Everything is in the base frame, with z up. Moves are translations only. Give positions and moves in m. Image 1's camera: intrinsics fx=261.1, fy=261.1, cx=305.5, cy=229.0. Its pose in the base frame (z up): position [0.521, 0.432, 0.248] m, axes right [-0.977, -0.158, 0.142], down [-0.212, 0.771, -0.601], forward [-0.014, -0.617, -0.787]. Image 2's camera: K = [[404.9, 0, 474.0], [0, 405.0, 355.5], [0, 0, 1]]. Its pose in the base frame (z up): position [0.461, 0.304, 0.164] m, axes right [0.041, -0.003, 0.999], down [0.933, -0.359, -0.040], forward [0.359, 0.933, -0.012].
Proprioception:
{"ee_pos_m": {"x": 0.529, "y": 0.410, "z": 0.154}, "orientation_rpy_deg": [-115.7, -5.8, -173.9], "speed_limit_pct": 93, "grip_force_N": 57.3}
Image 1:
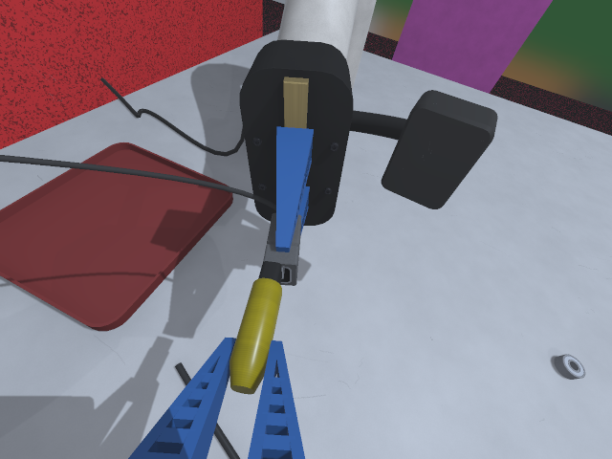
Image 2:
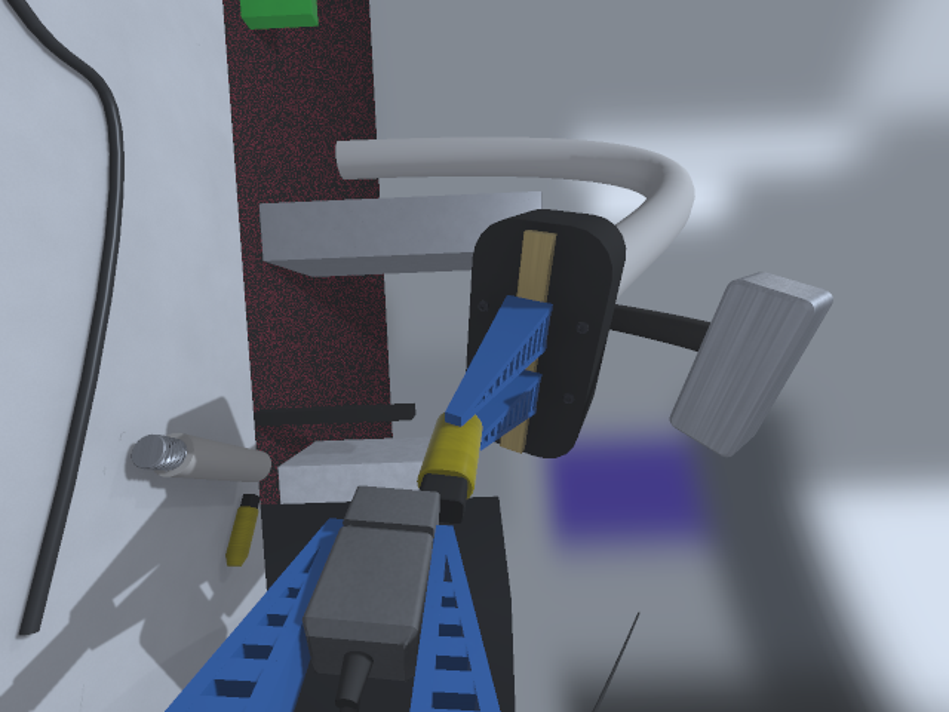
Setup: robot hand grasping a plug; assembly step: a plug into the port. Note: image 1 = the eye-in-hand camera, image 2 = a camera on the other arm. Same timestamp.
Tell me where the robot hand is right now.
{"x": 0.529, "y": 0.410, "z": 0.154}

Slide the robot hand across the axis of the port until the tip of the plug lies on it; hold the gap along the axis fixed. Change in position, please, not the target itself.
{"x": -0.003, "y": 0.000, "z": -0.009}

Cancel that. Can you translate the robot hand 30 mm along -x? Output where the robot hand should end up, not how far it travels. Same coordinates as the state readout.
{"x": 0.499, "y": 0.410, "z": 0.154}

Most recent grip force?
57.3 N
